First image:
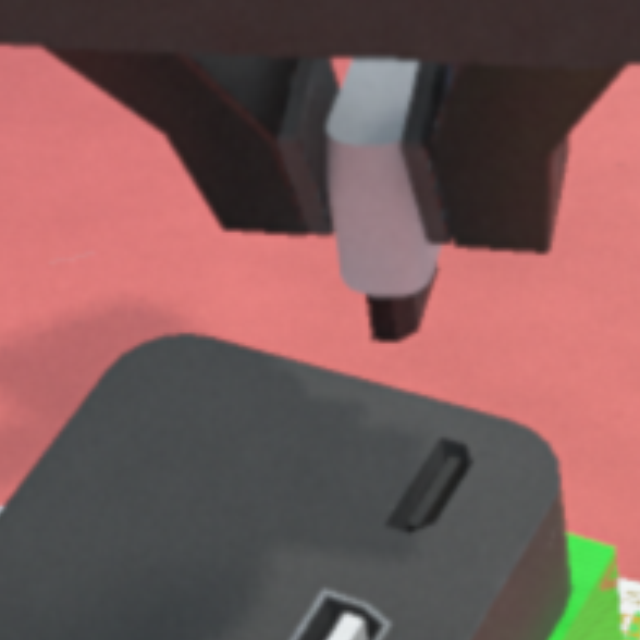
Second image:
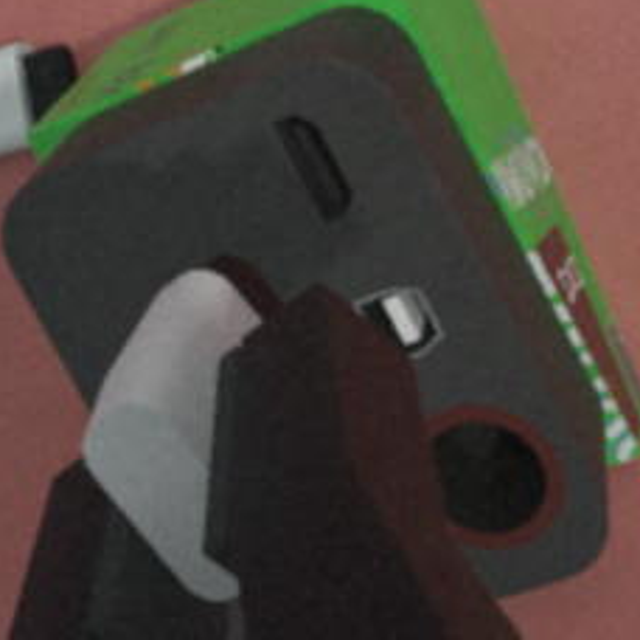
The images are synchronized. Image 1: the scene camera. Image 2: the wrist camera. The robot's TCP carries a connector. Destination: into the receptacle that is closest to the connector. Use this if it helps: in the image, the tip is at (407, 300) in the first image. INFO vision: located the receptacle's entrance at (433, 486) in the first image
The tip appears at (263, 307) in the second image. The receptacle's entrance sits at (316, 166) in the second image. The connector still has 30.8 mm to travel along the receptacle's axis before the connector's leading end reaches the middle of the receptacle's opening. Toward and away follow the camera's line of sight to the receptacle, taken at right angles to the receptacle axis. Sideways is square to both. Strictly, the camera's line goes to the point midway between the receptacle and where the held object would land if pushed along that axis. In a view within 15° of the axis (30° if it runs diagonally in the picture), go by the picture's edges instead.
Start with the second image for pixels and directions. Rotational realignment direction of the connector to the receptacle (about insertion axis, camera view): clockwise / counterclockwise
clockwise

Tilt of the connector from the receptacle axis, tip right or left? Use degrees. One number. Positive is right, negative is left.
+1

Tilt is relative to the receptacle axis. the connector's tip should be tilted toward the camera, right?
yes
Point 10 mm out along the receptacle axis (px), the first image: (423, 428)
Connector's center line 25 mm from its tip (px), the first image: (386, 116)
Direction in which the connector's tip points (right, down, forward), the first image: [0.24, 0.72, 0.65]
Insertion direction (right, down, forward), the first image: [0.27, 0.70, 0.66]
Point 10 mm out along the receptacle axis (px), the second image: (299, 205)
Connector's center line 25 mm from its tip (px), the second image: (188, 473)
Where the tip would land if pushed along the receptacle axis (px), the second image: (322, 165)
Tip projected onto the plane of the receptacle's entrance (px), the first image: (438, 489)
